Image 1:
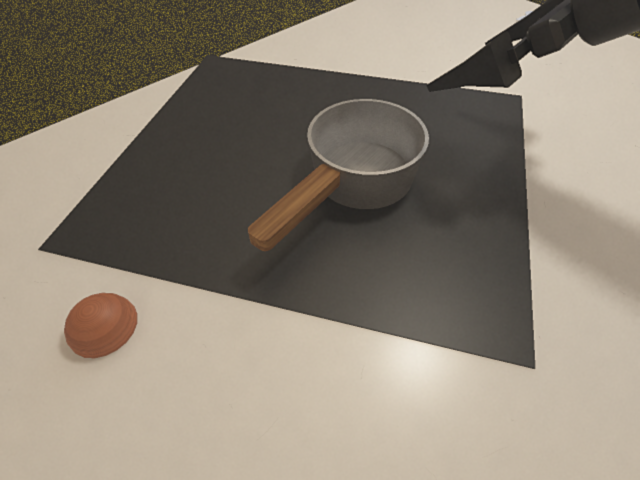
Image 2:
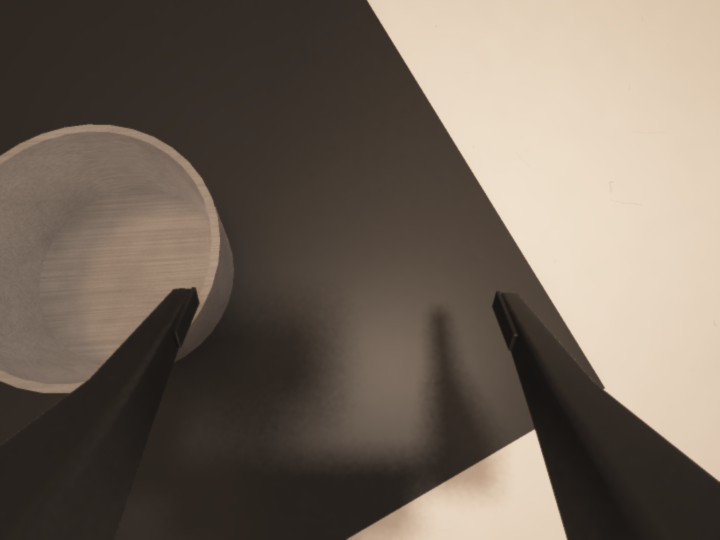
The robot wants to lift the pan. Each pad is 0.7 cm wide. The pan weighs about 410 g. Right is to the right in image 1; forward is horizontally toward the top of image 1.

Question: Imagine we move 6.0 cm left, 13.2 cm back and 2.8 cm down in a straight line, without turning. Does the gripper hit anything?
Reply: No.
